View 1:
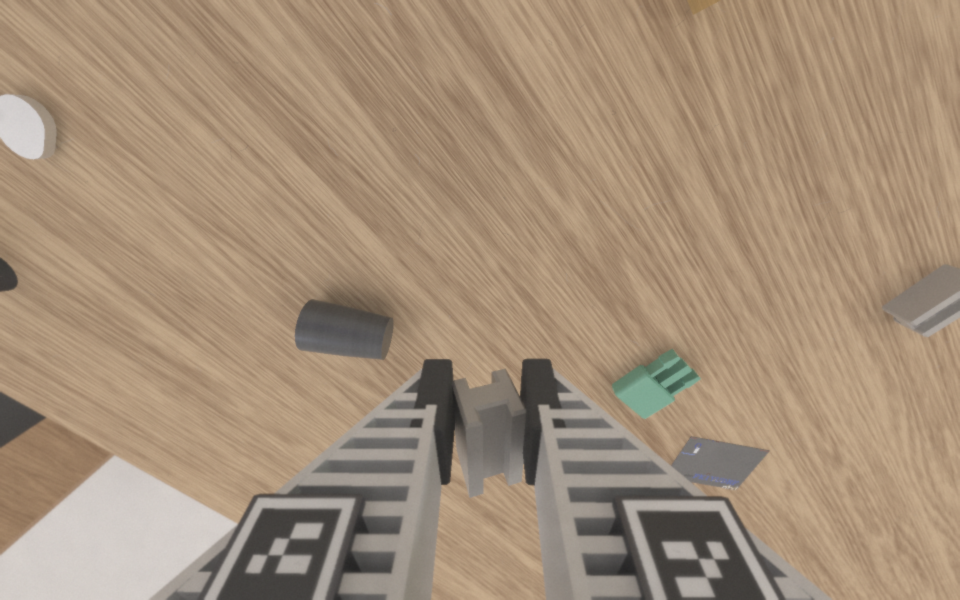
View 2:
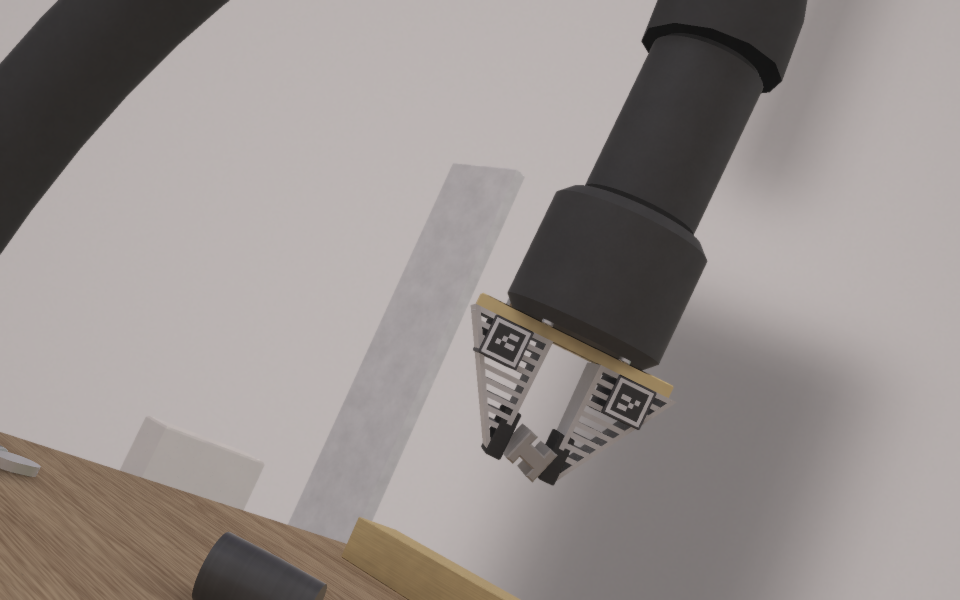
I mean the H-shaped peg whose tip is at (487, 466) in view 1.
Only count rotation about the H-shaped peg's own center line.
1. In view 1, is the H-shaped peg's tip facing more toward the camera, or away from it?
Away
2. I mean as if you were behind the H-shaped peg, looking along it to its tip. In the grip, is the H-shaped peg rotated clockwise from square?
No
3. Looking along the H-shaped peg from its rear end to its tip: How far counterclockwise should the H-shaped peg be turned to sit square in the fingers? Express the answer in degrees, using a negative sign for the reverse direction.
-18
